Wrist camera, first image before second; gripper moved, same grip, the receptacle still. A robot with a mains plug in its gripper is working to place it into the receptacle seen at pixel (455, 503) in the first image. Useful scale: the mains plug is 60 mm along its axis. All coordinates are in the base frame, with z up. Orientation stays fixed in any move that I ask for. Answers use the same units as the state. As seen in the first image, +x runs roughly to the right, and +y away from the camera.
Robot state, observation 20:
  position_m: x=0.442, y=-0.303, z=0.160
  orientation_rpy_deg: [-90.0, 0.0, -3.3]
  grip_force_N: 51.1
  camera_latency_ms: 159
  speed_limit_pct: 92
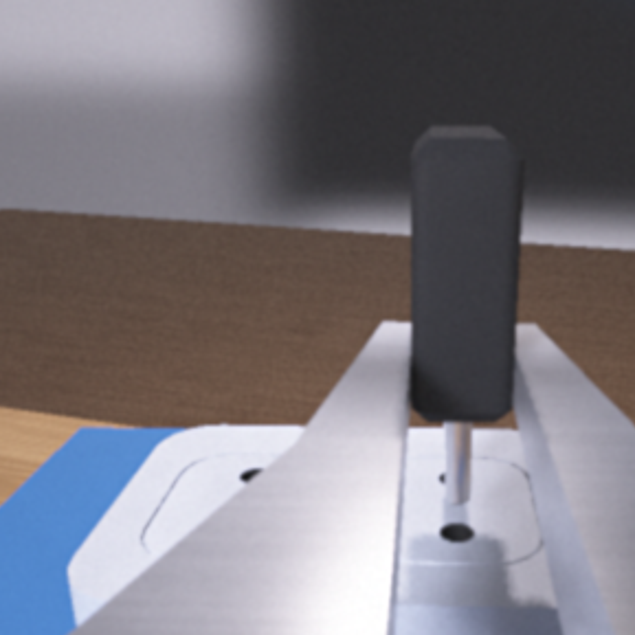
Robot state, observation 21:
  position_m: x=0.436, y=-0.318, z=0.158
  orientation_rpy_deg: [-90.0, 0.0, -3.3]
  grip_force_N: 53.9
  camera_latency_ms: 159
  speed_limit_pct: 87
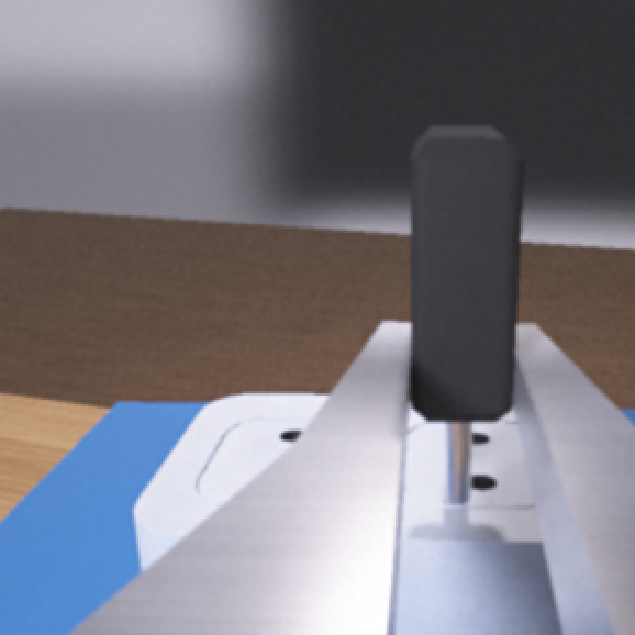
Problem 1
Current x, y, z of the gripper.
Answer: x=0.436, y=-0.318, z=0.158
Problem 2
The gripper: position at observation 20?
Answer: x=0.442, y=-0.303, z=0.160
